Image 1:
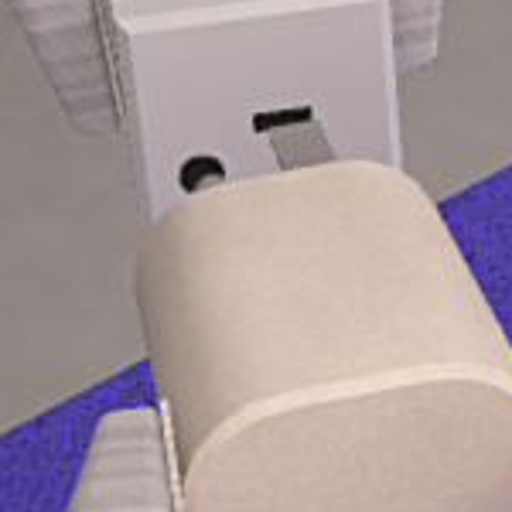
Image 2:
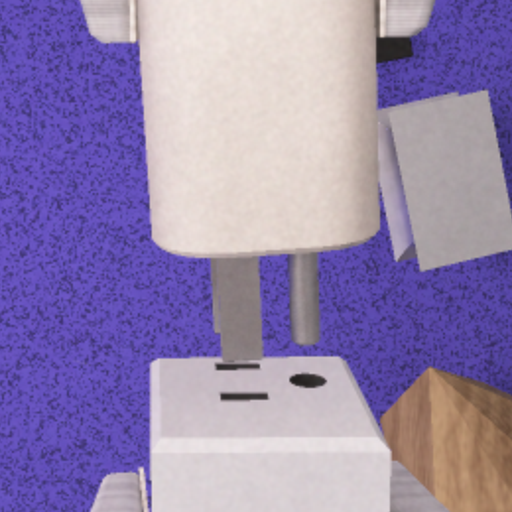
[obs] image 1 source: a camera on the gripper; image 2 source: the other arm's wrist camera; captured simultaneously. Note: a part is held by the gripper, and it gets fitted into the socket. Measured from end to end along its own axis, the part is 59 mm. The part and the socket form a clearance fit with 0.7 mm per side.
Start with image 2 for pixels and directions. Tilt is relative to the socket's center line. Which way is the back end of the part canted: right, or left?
It's canted left.
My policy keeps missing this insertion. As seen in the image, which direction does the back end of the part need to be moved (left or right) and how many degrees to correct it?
Right, 3 degrees
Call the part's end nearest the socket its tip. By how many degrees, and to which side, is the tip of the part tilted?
3° to the right
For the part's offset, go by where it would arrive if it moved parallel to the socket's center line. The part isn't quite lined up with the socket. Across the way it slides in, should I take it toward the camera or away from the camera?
away
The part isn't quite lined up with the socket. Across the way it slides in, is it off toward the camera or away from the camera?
toward
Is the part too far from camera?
No
